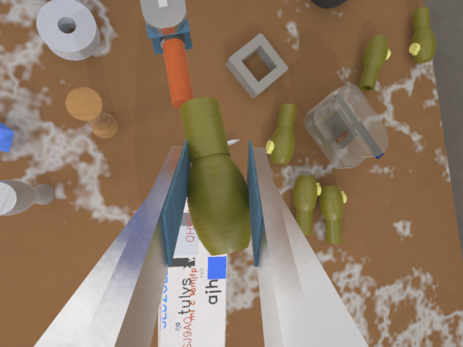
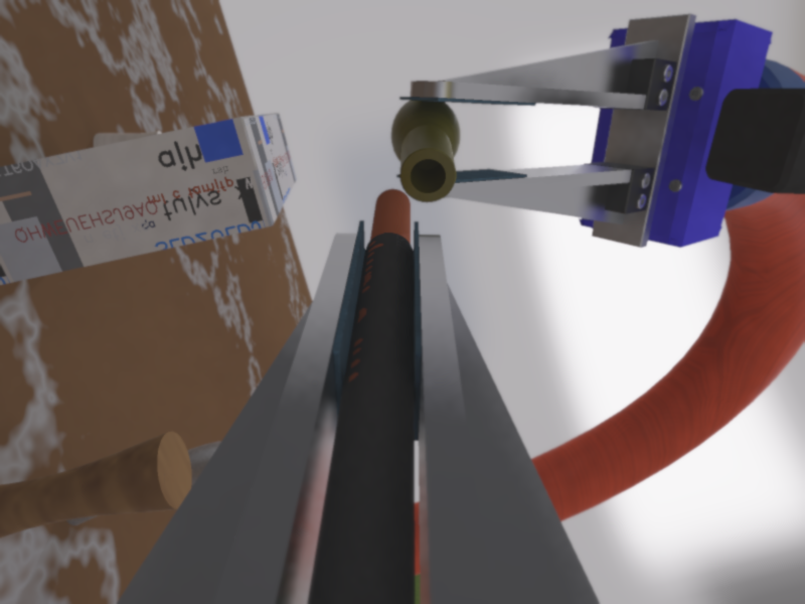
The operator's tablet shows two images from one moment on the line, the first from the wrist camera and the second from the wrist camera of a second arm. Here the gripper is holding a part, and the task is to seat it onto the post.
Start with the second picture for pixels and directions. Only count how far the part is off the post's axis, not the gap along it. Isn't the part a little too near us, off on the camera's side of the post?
Yes

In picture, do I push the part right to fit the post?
No
